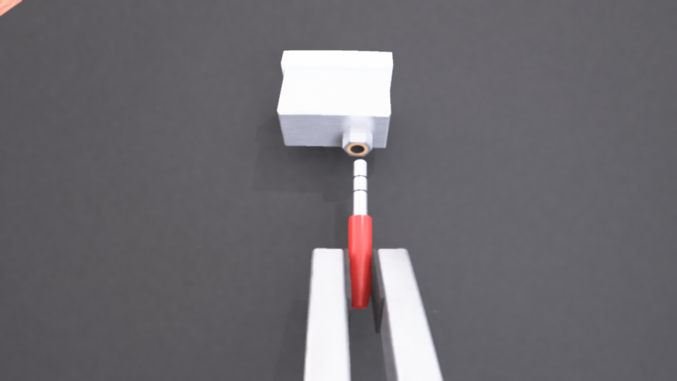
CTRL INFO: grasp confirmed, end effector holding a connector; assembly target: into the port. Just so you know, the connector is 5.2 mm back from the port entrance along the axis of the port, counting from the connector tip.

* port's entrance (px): [357, 149]

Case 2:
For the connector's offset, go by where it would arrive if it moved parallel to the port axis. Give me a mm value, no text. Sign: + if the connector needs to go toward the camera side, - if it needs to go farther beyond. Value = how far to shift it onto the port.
3

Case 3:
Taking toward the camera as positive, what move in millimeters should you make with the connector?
3 mm

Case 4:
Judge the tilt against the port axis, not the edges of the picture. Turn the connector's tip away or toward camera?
away

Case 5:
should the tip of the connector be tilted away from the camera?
yes
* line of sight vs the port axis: 54 deg
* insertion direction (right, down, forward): [0.04, -0.87, 0.49]
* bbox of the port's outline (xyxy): [350, 144, 364, 153]

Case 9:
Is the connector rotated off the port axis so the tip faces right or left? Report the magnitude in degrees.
1 deg left
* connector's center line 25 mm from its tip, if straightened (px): [359, 208]
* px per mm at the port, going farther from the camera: 1.2
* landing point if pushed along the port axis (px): [360, 153]
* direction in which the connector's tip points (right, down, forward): [0.03, -0.88, 0.47]
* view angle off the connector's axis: 57 deg
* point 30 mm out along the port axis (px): [356, 204]
